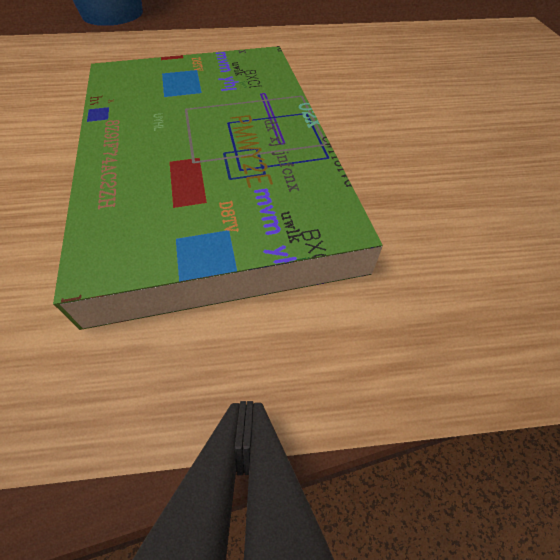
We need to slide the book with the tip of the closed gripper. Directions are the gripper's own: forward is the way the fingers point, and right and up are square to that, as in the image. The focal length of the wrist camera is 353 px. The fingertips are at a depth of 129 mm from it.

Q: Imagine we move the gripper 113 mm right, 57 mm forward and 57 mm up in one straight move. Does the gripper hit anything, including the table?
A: No

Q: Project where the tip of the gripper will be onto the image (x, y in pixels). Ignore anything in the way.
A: (490, 223)

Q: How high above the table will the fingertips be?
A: 26 mm
